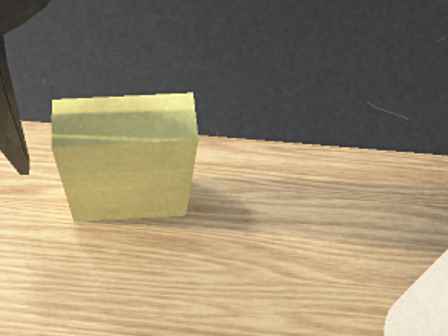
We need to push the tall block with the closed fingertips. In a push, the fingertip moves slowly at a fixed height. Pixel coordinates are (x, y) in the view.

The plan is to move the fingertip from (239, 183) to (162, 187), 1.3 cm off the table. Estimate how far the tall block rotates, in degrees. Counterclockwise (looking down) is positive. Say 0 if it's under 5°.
0
